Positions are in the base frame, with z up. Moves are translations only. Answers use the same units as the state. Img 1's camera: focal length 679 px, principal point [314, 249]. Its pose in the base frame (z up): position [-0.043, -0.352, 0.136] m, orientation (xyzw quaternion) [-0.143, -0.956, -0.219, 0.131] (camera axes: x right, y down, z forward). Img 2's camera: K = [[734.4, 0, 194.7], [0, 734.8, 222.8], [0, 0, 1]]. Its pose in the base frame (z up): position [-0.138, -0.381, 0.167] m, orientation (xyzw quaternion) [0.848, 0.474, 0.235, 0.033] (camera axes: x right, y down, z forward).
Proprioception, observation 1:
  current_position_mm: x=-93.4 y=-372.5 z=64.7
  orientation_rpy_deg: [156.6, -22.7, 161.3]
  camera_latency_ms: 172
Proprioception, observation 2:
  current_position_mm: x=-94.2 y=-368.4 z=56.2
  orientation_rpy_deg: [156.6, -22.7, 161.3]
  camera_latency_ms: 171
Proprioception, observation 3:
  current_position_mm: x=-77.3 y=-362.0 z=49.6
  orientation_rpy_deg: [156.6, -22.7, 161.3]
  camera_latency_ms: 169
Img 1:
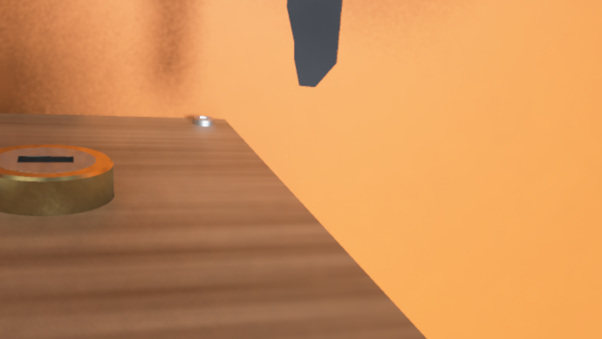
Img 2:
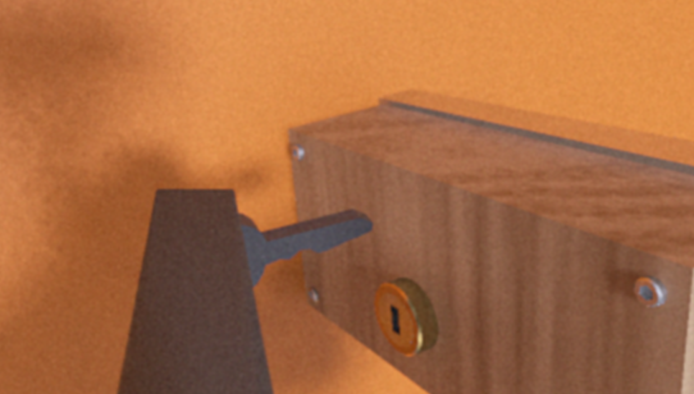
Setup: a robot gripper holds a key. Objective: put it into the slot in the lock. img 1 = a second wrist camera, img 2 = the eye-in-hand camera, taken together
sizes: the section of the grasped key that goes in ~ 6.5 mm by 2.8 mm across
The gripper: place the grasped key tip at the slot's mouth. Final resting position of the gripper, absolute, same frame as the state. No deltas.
x=-43.7 y=-359.7 z=37.1
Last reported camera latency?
169 ms
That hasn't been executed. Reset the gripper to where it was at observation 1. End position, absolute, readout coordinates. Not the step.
x=-93.4 y=-372.5 z=64.7
